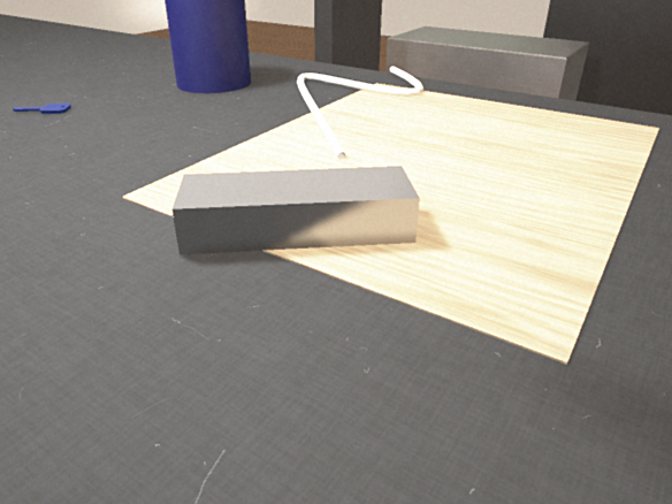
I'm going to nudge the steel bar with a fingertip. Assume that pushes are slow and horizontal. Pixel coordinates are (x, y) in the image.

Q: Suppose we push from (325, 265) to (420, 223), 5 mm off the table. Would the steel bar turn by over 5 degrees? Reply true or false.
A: true
